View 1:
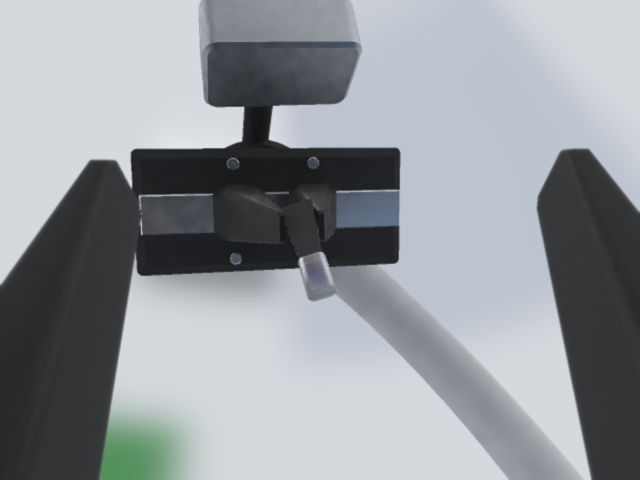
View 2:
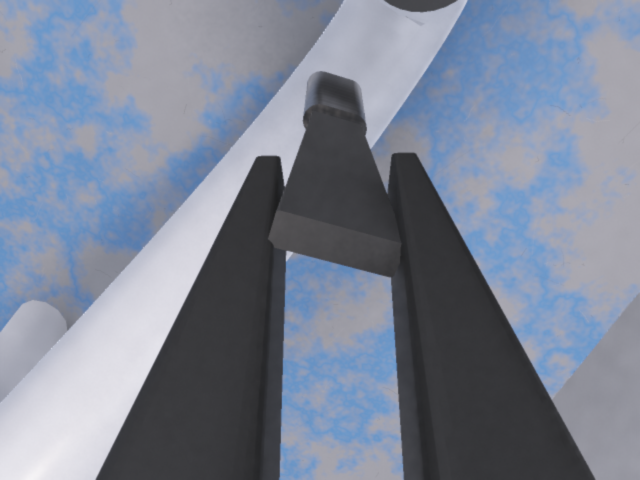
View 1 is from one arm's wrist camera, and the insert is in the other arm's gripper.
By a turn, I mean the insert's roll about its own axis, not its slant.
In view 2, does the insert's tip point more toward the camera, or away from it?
Away
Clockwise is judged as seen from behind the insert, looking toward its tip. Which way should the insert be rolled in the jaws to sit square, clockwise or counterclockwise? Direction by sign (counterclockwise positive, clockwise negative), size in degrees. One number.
18.5
